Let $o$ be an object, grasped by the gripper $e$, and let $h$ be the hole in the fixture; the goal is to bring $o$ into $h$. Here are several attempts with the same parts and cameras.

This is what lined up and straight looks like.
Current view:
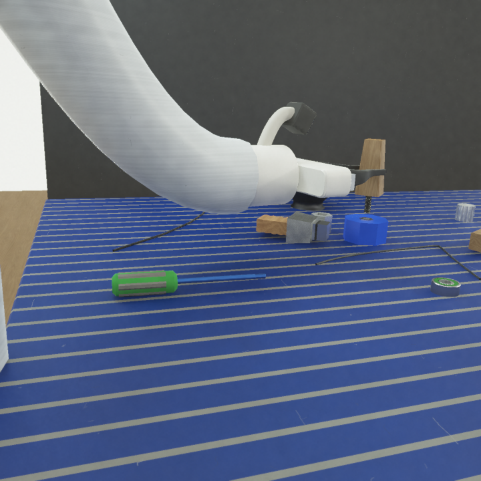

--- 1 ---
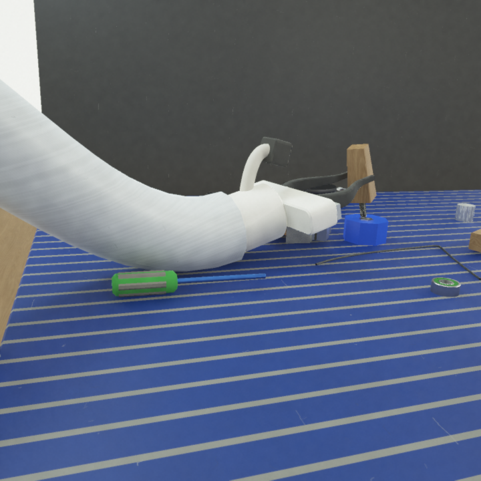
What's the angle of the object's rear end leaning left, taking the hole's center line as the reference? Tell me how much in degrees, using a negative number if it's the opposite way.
10
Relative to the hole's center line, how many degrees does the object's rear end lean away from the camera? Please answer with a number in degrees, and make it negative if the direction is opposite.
-10
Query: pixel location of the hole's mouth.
[366, 218]
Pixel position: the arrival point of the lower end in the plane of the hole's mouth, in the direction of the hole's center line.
[363, 217]
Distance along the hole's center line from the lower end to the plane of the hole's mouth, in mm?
1.9 mm

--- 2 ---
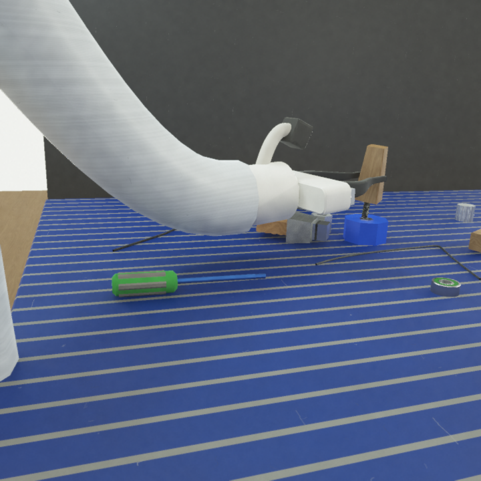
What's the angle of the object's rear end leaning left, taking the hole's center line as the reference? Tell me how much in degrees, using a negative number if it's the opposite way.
-4
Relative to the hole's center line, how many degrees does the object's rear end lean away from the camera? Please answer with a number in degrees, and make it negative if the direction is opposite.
-4
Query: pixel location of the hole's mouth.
[366, 218]
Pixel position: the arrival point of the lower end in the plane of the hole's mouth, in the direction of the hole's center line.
[364, 217]
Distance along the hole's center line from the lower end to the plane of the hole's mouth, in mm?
0.5 mm

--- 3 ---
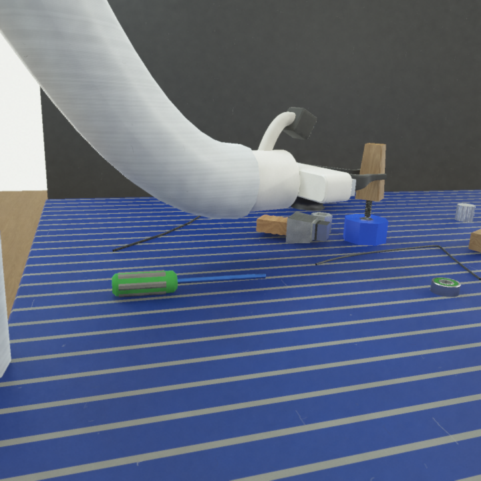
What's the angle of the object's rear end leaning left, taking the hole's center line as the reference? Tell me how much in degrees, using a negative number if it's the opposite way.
0
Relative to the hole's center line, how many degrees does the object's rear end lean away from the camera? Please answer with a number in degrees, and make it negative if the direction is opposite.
0
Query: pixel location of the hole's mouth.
[366, 218]
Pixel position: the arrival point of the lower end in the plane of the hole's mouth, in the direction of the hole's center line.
[367, 218]
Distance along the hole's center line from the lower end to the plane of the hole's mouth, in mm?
2.3 mm
